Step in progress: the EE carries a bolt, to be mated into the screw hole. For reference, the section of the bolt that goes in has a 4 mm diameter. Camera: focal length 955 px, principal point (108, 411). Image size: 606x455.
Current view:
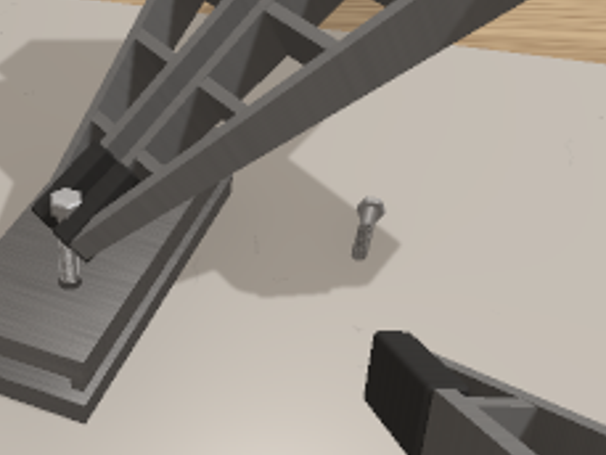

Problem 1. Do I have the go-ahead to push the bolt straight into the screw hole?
Yes. It's lined up and straight, so guide it straight in.
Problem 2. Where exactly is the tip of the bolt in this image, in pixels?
(69, 278)
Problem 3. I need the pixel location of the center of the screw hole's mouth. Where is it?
(69, 281)
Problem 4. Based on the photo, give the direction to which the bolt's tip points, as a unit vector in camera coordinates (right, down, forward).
[0.00, 0.66, 0.75]
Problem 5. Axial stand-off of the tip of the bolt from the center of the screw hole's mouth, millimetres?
1.1 mm
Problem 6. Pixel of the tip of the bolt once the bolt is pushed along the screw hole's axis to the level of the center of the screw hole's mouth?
(69, 281)
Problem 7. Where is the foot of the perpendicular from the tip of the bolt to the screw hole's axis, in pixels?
(69, 278)
